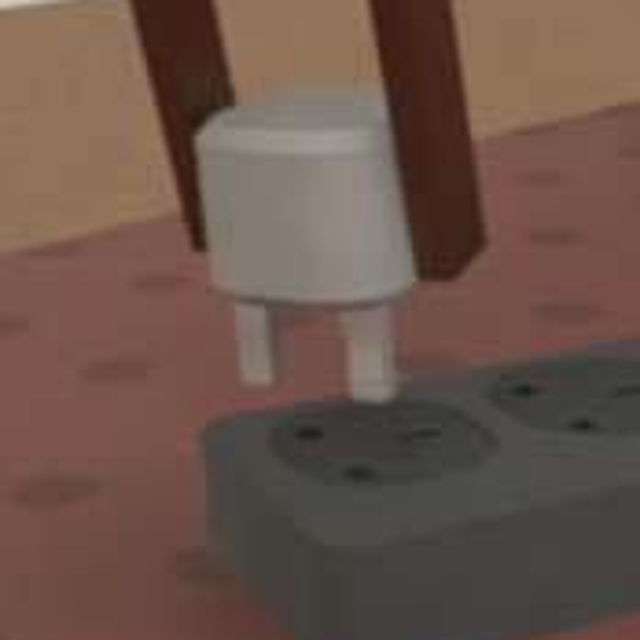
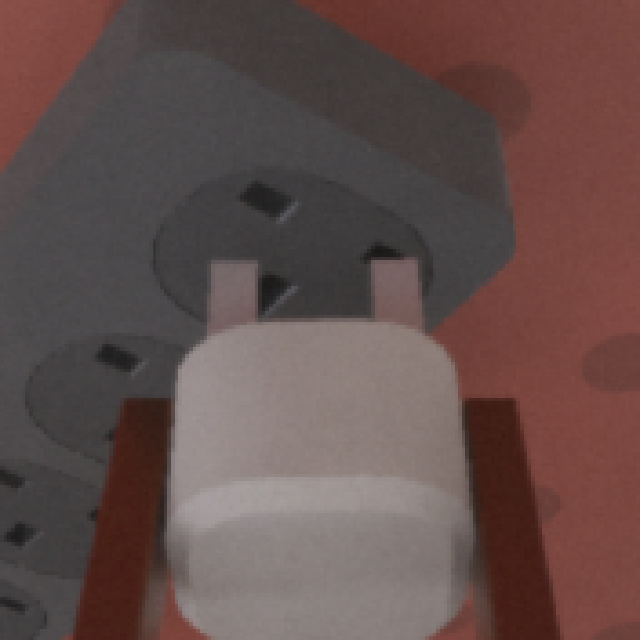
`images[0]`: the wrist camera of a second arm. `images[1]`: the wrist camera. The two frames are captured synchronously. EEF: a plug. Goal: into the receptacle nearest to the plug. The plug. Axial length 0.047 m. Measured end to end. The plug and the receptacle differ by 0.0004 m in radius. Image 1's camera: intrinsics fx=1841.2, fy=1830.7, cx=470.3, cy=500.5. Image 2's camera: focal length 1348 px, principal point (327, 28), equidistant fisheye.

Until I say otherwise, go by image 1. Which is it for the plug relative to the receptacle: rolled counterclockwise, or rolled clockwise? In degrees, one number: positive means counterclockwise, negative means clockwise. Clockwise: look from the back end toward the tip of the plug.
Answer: 35
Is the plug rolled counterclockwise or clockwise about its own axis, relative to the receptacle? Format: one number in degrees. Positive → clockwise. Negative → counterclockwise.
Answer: -35
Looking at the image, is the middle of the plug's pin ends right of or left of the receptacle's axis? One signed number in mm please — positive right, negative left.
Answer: -6
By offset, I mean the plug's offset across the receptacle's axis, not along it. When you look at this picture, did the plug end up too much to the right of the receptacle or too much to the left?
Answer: left
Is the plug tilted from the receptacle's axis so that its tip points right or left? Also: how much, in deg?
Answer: 2° right
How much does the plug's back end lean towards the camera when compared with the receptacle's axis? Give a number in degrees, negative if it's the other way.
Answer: 0
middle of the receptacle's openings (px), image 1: (381, 440)
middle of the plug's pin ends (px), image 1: (346, 372)
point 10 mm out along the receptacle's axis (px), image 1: (378, 388)
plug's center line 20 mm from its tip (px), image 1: (337, 263)
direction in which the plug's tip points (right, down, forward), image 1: [0.05, 0.91, 0.40]
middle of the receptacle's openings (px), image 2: (292, 269)
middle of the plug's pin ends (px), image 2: (315, 315)
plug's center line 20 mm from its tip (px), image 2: (317, 422)
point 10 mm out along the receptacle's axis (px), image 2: (290, 316)
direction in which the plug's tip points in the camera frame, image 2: [-0.02, -0.56, 0.83]
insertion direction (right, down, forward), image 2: [0.00, -0.58, 0.81]
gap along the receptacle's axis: 14 mm
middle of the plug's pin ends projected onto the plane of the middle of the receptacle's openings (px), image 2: (316, 248)
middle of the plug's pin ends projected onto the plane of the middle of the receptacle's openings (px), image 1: (350, 446)
